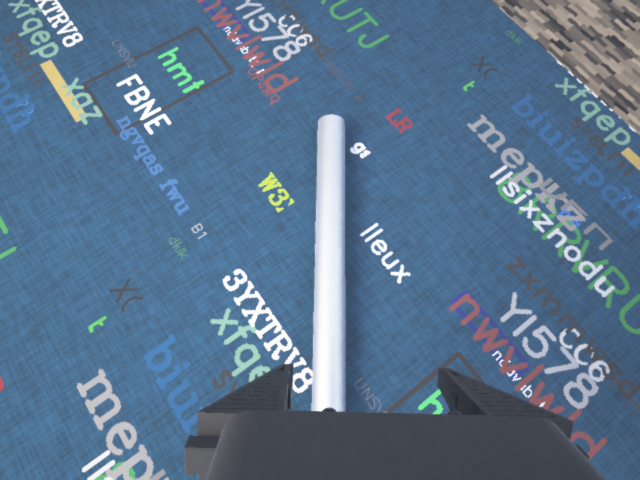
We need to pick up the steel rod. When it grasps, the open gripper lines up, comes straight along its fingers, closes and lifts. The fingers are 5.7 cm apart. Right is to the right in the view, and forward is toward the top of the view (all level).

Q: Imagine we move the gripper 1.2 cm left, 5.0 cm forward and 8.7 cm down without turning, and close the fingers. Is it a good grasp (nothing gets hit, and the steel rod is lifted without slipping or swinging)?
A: Yes

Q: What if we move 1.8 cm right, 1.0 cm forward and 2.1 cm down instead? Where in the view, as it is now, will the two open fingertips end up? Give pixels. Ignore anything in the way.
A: [334, 349] and [459, 353]

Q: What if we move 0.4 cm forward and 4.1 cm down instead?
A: [296, 364] and [411, 368]

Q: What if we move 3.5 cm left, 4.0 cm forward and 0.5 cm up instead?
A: [210, 269] and [349, 274]

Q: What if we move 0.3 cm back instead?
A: [293, 380] and [438, 384]
